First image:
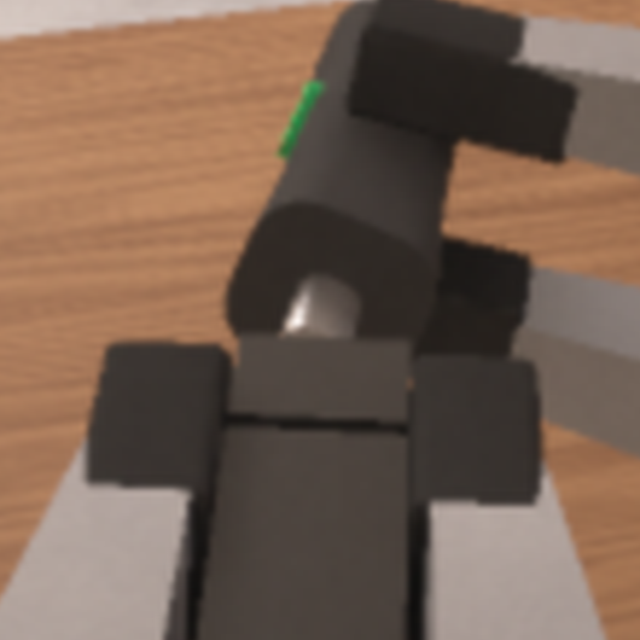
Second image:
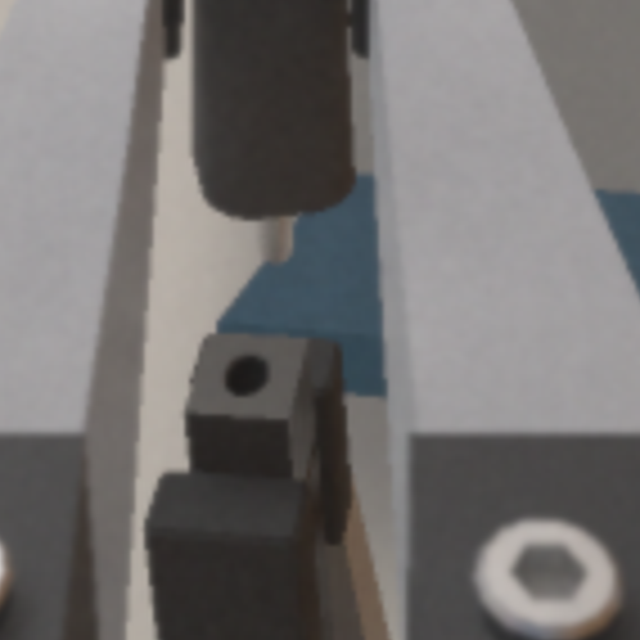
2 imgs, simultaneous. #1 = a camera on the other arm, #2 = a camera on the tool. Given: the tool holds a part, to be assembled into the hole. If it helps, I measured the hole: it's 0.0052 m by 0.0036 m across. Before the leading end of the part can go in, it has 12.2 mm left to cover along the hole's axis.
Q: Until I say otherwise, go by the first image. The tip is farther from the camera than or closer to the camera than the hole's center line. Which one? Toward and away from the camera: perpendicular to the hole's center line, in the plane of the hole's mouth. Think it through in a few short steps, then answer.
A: The first image: tip at (314, 348), hole at (321, 400)
The second image: tip at (273, 245), hole at (247, 374)
Let g be the gap along the axis, d the offset away from the first image's camera, and s the offset to the right in the first image
s ≈ -0.7 mm
In the first image it looks 3.4 mm out along the axis: 0.49 g - 0.87 d = 3.4
In the second image it looks 9.6 mm out along the axis: 0.79 g - 0.13 d - 0.6 s = 9.6
Solving: g = 12.1 mm, d = 2.9 mm
So: farther
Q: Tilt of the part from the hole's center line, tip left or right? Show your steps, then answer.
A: Tip at (314, 348)
30 mm back along its center line: (361, 190)
If it were straight, that would be at (329, 160)
The difference has a component of 34.8 px right
At about 13.16 px/mm, that's 34.8 / 13.16 = 2.6 mm
Its back end leans asin(2.6 / 30) = 5° that way, so its tip points left
So: left
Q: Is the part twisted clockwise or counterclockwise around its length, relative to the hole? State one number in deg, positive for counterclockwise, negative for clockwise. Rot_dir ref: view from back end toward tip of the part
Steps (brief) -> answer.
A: Across its tip, its midline runs from (282, 335) to (345, 362)
Matched to the hole, that would run from (280, 345) to (347, 351)
So it's rolled about 20° counterclockwise
So: 20
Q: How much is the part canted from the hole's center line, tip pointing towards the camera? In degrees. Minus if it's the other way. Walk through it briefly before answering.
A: Tip at (314, 348)
30 mm back along its center line: (361, 190)
If it were straight, that would be at (329, 160)
The difference has a component of 26.4 px farther from the camera
At about 11.96 px/mm, that's 26.4 / 11.96 = 2.2 mm
Its back end leans asin(2.2 / 30) = 4° that way, so its tip points closer to the camera
So: 4
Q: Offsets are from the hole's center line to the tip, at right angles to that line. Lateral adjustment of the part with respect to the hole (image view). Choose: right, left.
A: Right
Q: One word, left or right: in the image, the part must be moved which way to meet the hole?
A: right
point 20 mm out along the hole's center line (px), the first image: (332, 254)
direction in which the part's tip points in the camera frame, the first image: [-0.11, 0.34, -0.93]
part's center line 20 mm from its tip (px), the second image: (269, 42)
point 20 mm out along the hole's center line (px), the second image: (227, 168)
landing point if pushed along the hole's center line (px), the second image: (284, 370)
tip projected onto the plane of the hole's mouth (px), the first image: (306, 443)
